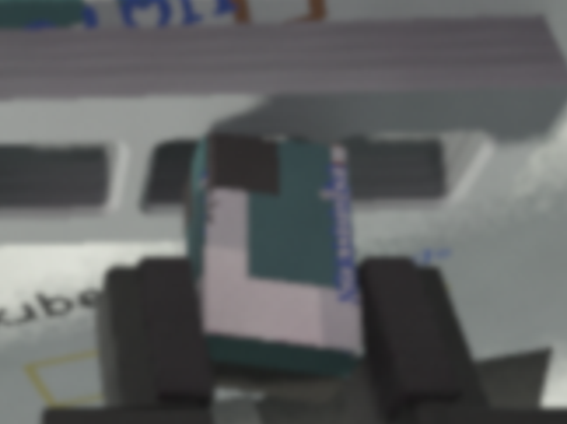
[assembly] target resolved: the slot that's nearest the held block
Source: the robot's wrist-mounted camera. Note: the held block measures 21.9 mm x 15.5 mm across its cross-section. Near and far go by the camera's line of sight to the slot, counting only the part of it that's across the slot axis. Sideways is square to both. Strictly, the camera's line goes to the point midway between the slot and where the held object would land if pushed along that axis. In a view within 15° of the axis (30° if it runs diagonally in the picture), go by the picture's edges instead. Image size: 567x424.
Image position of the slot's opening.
(222, 178)

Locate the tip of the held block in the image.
(261, 171)

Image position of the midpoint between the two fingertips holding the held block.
(260, 291)

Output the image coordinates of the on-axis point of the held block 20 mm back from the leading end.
(264, 274)

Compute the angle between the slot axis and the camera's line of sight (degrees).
52

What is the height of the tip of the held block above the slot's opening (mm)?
3

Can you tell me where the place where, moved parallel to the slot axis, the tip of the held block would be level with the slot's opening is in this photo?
(258, 156)

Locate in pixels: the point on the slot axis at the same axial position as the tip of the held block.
(225, 192)

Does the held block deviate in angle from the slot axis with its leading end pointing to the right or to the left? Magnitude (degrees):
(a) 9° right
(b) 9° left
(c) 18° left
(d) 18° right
a

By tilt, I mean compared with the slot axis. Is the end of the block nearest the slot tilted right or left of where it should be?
right

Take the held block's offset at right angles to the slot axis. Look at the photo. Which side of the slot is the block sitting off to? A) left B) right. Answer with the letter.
B

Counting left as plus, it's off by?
-6 mm

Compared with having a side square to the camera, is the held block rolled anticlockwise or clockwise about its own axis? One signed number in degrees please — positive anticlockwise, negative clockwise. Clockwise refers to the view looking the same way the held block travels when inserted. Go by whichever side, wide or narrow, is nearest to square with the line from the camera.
-16

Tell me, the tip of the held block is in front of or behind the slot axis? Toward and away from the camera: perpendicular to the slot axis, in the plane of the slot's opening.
In front

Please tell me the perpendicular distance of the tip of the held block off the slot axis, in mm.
7
